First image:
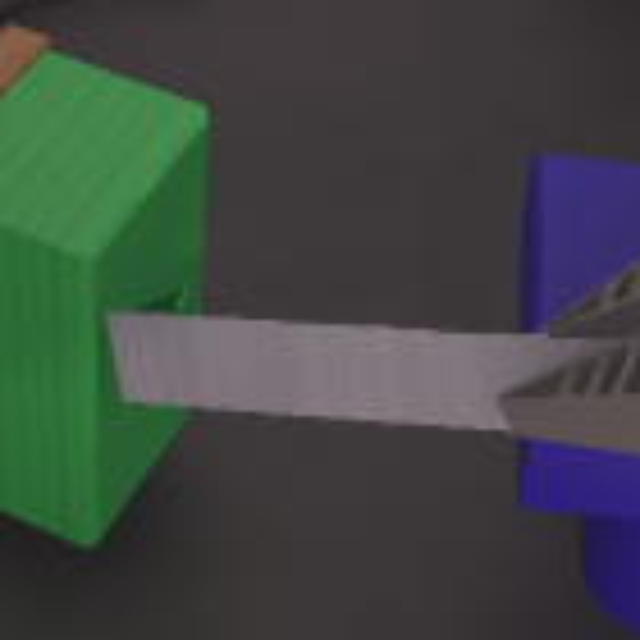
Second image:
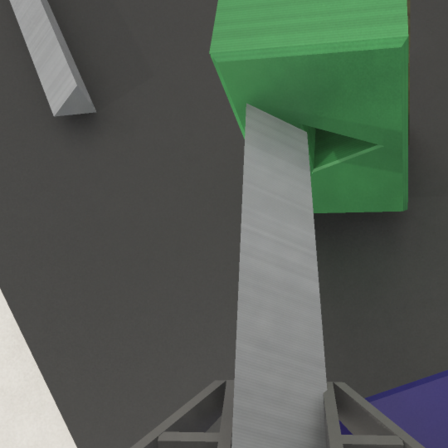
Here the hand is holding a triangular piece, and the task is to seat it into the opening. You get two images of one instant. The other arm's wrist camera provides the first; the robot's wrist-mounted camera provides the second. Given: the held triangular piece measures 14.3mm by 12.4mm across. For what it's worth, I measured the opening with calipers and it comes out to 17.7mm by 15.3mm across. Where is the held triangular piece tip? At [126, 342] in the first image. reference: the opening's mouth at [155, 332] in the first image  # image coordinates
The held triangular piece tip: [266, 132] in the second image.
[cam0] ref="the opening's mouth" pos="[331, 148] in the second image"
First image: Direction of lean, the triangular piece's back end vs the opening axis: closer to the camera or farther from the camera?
closer
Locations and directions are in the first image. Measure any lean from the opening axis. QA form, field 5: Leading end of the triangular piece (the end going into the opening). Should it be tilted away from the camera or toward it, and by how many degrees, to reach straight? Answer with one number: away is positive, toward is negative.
-7°
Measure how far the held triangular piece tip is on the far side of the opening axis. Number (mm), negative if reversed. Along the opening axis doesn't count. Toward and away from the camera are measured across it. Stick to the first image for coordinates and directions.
-15.5
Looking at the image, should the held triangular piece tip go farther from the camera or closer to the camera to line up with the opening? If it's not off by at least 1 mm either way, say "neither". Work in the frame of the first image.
farther
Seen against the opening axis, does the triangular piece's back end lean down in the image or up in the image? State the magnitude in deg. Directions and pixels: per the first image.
16° up
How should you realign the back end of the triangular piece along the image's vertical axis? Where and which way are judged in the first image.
Tilt it down
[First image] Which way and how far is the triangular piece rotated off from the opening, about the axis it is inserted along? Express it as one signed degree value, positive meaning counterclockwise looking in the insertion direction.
-11°
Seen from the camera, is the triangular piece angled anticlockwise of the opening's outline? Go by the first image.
No
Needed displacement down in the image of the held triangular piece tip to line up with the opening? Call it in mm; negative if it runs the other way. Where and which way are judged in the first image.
-2.8
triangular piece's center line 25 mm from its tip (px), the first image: [293, 353]
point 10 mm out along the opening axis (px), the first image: [215, 356]
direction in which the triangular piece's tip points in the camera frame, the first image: [-0.94, -0.04, 0.33]
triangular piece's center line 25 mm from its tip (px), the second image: [266, 219]
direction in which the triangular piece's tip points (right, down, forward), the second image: [0.00, -0.70, 0.72]
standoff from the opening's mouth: 1.9 mm
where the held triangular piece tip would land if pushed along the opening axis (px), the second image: [267, 124]
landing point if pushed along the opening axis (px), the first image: [114, 337]
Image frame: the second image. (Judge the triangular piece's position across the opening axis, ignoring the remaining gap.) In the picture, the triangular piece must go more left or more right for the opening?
More right
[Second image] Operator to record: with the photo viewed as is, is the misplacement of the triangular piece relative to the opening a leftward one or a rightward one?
Leftward
